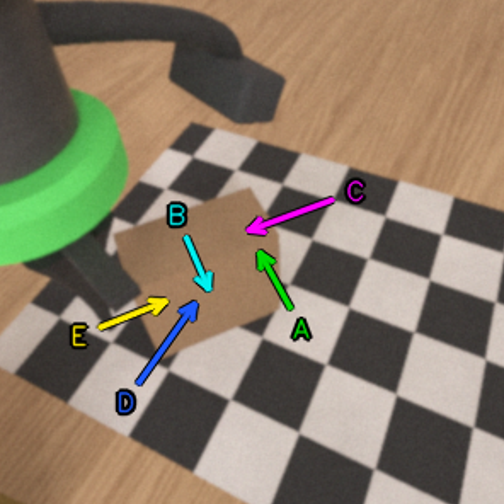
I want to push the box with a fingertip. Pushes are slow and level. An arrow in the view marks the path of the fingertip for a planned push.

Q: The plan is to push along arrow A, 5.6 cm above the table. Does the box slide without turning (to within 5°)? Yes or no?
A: No
